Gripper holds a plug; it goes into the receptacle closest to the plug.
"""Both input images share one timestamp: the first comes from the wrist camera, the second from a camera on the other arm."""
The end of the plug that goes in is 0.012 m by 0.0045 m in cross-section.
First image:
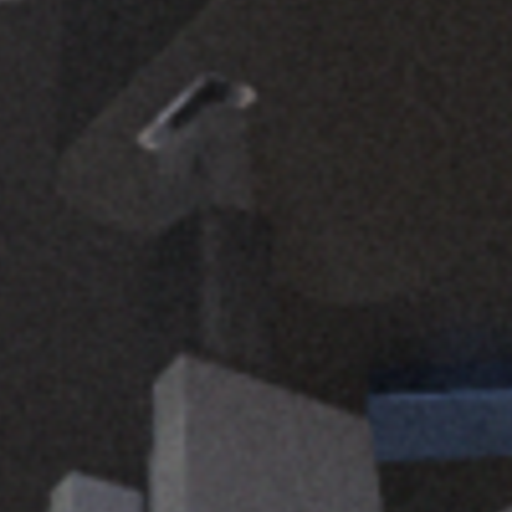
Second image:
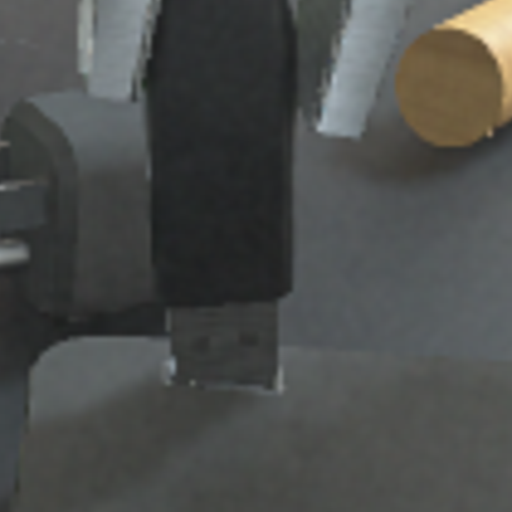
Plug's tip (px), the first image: [200, 129]
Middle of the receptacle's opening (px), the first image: [195, 117]
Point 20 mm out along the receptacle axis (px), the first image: [197, 280]
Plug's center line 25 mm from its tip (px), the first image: [206, 355]
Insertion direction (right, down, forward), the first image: [-0.01, -0.89, 0.45]
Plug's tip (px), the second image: [224, 370]
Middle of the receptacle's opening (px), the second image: [223, 376]
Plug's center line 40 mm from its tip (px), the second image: [217, 43]
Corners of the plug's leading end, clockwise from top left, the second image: [170, 363], [274, 354], [278, 378], [173, 387]
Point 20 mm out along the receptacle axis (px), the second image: [245, 217]
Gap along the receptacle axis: 1.2 mm
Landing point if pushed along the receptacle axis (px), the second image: [222, 379]
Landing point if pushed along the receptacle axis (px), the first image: [200, 120]

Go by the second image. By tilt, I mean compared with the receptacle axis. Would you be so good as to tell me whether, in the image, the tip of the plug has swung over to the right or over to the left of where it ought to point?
It has swung 7° over to the right.

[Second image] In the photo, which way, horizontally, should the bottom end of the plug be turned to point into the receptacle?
Left

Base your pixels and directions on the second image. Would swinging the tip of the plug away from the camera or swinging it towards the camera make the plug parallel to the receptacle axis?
Towards
